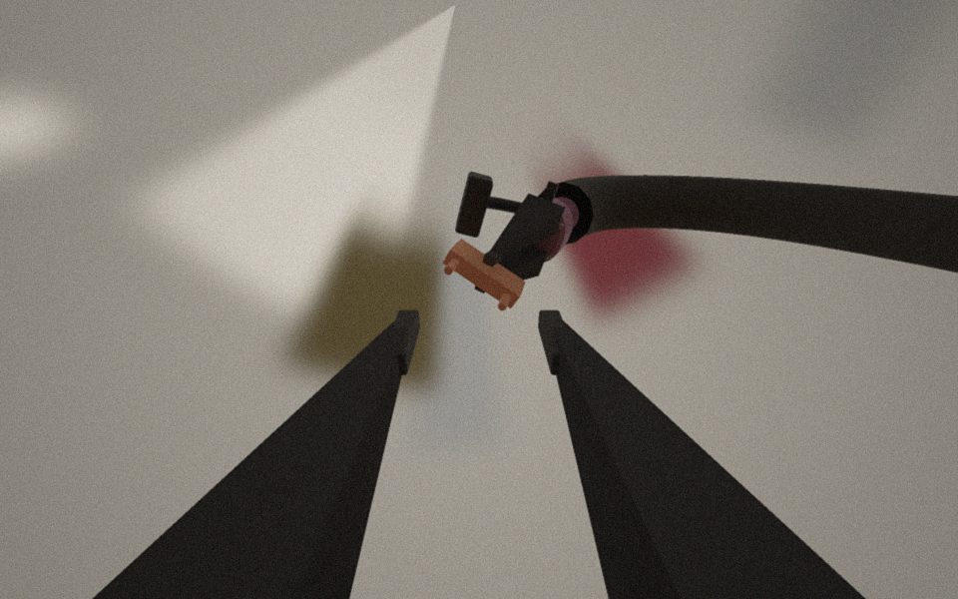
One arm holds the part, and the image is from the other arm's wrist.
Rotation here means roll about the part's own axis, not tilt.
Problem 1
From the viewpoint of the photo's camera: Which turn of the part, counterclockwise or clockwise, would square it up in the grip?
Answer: Counterclockwise

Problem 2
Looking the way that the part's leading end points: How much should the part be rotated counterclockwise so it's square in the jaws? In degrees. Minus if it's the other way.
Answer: -15

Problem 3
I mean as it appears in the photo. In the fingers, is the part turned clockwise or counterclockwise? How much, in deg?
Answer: 15° clockwise

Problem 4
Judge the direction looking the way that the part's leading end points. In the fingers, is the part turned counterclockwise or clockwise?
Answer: Counterclockwise
